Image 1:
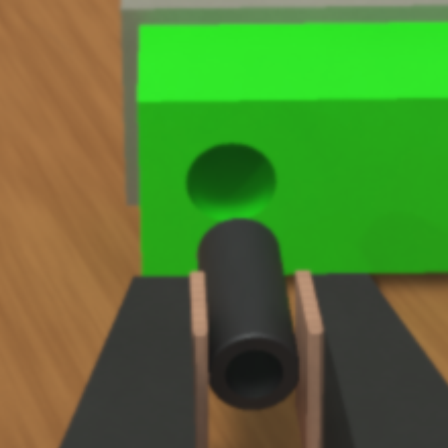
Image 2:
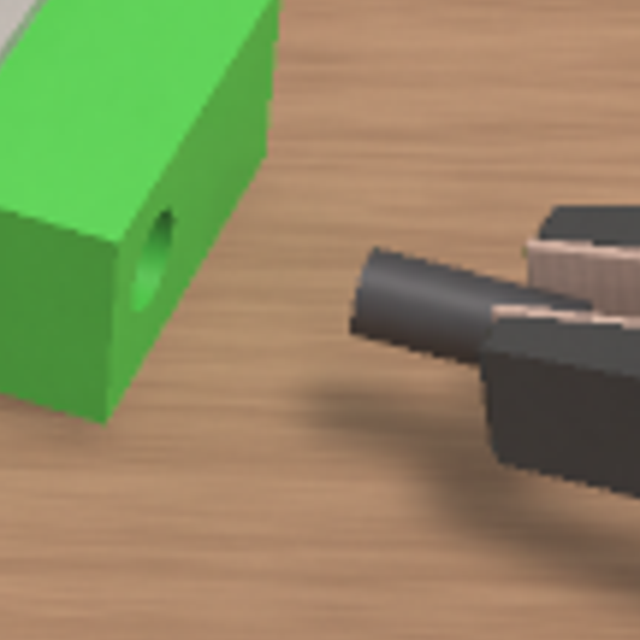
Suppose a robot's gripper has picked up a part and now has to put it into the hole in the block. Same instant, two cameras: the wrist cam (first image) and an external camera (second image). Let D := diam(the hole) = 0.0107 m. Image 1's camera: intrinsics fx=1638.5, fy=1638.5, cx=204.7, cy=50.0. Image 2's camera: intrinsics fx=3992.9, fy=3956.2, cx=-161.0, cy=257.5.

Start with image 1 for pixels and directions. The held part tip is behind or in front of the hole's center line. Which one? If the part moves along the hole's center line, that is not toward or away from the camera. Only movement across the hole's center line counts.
in front
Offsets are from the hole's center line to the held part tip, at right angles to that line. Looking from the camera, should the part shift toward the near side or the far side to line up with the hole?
Far side
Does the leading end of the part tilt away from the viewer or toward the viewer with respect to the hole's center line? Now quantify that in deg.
away, 1°
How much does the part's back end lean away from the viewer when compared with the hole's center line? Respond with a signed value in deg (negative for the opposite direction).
-1
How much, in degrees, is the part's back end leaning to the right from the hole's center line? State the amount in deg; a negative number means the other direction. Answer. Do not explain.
+2
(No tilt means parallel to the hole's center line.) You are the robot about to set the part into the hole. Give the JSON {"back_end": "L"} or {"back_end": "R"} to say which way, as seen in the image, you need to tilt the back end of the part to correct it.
{"back_end": "L"}
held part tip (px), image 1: (238, 253)
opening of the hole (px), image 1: (231, 182)
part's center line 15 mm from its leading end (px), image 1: (249, 336)
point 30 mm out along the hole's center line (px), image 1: (242, 334)
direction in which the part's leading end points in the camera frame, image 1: [-0.05, -0.42, 0.91]
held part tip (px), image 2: (364, 291)
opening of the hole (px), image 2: (153, 260)
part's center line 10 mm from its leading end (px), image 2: (466, 317)
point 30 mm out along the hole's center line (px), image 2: (446, 347)
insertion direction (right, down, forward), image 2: [-0.91, -0.28, 0.31]
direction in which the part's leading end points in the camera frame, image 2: [-0.92, -0.24, 0.31]
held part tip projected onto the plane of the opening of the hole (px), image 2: (155, 230)
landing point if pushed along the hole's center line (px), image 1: (230, 152)
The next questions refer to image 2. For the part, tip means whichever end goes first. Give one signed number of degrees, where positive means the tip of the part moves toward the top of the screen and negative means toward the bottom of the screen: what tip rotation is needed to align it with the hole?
2
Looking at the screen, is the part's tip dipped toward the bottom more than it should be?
Yes
